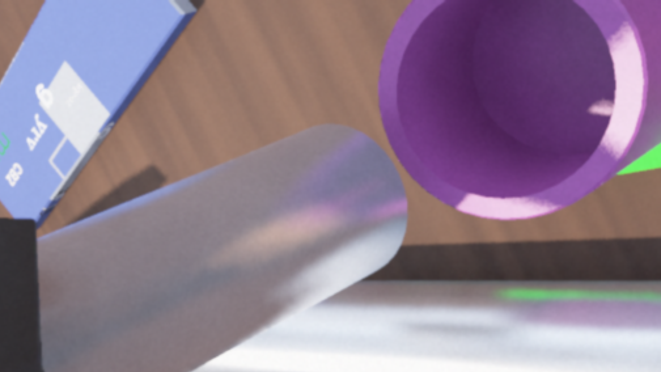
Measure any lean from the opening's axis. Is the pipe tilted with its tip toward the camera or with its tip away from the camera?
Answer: It's tilted 2° with its tip toward the camera.
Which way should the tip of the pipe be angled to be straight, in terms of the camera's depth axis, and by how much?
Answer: Away from the camera, 2°
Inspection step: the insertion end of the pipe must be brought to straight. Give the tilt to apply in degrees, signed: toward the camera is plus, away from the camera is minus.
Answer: -2°
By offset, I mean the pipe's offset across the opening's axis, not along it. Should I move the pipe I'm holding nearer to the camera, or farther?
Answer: I should move it nearer.
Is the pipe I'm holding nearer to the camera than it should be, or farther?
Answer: It's farther than it should be.
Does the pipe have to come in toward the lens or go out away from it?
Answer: in
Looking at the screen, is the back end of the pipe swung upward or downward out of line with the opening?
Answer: upward
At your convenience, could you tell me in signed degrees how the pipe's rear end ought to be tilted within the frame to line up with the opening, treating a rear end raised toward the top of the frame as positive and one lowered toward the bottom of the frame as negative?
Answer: -2°
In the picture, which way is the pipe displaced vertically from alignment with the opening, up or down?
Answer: Down
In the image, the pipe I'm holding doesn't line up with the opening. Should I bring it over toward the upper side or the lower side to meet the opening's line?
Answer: upper
